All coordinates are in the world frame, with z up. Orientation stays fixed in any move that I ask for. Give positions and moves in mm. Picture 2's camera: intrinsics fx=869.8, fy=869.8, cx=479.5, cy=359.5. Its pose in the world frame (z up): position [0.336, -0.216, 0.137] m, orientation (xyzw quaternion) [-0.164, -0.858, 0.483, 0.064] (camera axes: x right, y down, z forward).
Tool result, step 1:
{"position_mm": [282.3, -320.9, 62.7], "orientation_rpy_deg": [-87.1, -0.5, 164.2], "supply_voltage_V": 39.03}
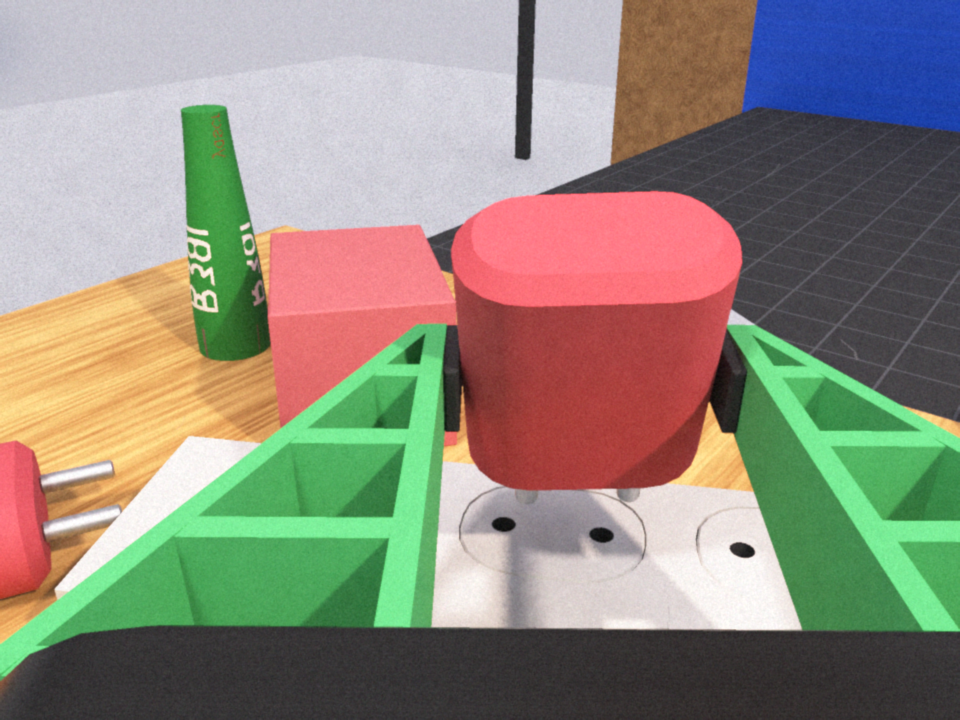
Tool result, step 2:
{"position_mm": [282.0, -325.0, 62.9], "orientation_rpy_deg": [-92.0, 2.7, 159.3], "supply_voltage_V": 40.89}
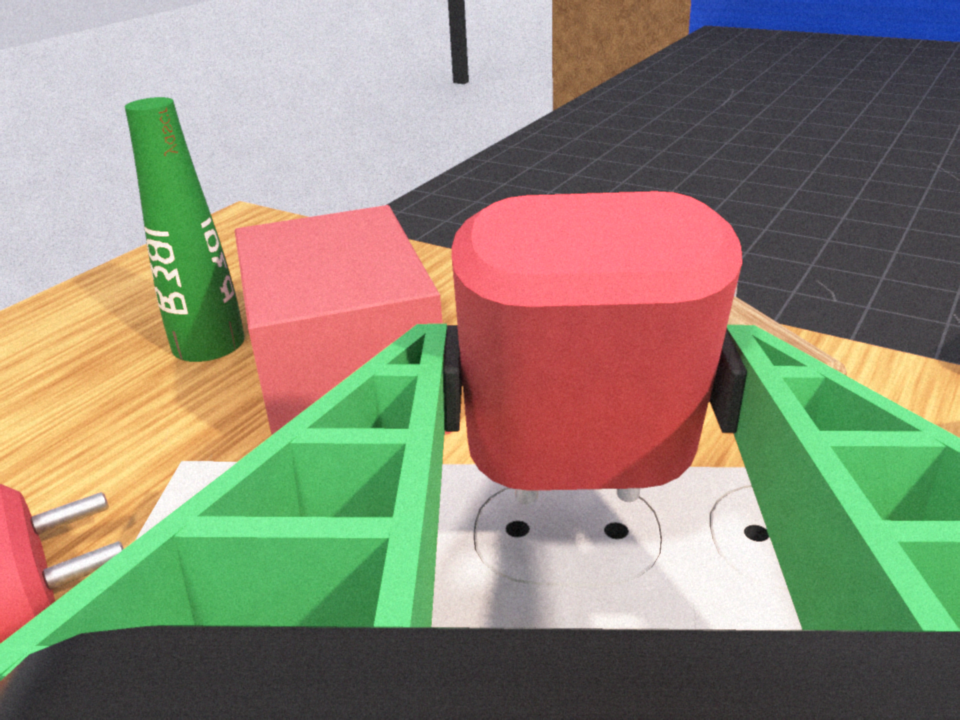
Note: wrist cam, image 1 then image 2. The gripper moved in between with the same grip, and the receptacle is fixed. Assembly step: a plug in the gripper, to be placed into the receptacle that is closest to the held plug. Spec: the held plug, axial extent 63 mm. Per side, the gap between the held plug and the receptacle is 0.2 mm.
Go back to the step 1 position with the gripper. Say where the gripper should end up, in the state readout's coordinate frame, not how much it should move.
[282.3, -320.9, 62.7]

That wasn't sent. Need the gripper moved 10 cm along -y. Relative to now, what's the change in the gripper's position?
[0.0, -100.0, 0.0]
